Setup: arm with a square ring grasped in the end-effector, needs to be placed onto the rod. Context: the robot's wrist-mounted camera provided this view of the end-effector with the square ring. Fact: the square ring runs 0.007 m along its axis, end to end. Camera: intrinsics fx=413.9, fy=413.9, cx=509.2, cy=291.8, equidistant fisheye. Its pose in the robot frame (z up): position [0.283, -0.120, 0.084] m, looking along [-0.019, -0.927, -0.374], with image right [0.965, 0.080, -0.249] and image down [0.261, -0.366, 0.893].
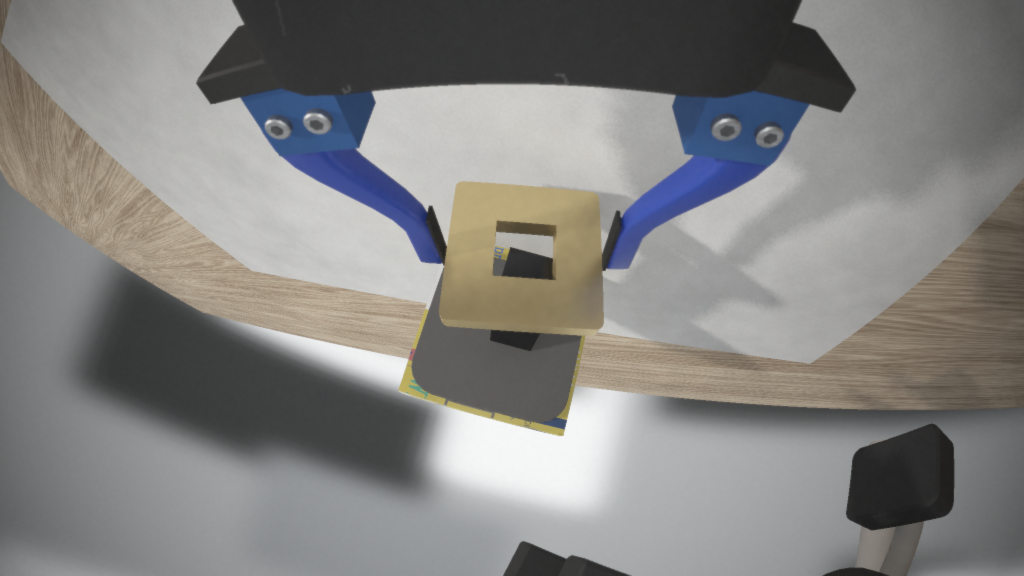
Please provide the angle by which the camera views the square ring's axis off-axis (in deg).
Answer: 26°

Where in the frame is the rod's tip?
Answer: [530, 278]

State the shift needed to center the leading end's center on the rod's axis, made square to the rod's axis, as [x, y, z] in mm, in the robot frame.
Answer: [3.4, 0.0, 4.2]

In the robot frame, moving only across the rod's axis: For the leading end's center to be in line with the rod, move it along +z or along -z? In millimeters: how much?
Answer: +z, 4.2 mm

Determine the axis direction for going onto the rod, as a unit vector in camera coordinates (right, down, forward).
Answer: [-0.08, 0.37, 0.93]

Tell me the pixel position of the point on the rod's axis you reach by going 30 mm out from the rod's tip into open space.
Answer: [547, 224]

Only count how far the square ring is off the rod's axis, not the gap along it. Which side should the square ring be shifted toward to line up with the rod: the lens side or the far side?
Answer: the lens side

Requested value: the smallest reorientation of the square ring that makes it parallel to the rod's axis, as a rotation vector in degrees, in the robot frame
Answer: [-1, 0, -1]

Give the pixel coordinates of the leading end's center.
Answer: [523, 259]

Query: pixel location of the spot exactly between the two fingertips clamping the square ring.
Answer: [524, 260]

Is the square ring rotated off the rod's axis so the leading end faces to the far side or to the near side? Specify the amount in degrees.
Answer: far side, 1°

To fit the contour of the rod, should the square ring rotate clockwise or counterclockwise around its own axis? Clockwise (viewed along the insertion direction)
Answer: clockwise

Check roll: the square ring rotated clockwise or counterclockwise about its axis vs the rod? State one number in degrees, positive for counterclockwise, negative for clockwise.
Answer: 11

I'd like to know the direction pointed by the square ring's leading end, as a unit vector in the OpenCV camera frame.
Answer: [-0.05, 0.36, 0.93]

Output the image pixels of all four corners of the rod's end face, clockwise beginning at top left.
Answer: [510, 246], [563, 261], [552, 311], [495, 296]

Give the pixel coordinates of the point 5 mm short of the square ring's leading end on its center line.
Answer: [525, 252]

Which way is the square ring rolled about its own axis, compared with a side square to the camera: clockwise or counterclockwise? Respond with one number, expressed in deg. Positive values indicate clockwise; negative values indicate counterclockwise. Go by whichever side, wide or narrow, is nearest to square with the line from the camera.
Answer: -8

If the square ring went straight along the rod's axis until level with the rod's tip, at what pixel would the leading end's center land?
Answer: [522, 262]

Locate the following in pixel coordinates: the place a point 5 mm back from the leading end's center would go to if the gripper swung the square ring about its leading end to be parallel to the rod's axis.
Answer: [525, 252]
